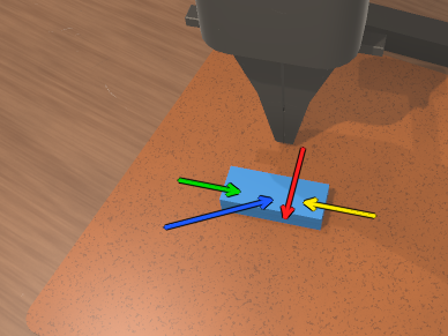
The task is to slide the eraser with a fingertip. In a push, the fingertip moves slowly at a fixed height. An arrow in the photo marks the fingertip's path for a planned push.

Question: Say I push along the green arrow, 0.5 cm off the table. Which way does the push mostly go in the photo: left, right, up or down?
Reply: right

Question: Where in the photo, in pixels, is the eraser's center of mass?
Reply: (275, 197)

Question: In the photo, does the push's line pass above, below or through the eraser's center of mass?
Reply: Through it

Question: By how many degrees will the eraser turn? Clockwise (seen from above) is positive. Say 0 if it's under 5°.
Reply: 0
